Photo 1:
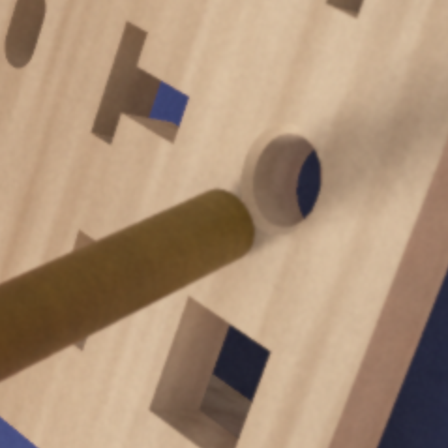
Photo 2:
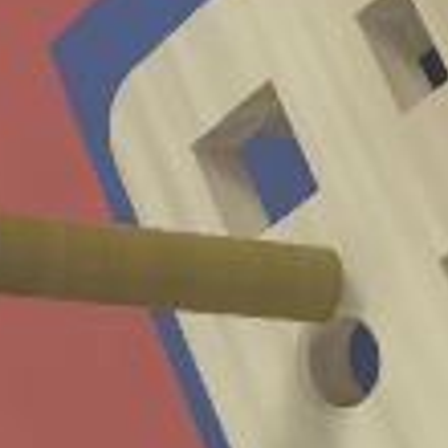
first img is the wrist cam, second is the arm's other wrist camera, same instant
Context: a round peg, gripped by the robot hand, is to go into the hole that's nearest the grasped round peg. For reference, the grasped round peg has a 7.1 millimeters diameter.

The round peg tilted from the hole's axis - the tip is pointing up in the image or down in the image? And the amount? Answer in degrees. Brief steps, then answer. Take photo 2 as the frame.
Tip at (325, 285)
20 mm back along its center line: (124, 265)
If it were straight, that would be at (170, 294)
The difference has a component of 34.8 px up in the image
At about 11.67 px/mm, that's 34.8 / 11.67 = 3.0 mm
Its tail end leans asin(3.0 / 20) = 9° that way, so its tip points down in the image
Final answer: Down, 9°

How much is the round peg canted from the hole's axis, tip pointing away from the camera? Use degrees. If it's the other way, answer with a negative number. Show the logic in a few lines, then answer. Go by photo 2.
If it were straight, the round peg would be seen about 41° from end-on
It's seen about 62° from end-on
Its tail end leans 62 - 41 = 21° away from the camera, so its tip points toward the camera
Final answer: -21
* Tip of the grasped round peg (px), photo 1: (223, 224)
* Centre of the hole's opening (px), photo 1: (280, 179)
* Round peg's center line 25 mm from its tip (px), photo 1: (48, 309)
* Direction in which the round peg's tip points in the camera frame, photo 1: [0.47, -0.37, 0.80]
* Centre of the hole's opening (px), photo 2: (337, 361)
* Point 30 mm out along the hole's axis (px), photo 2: (97, 388)
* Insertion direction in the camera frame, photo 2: [0.60, 0.00, 0.80]
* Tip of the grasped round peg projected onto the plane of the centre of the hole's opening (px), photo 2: (335, 284)
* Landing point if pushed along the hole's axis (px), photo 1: (235, 226)

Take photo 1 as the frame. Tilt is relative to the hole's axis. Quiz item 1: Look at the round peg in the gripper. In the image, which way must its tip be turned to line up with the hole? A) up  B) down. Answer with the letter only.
B

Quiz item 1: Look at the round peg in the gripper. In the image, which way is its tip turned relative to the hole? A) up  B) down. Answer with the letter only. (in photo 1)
A
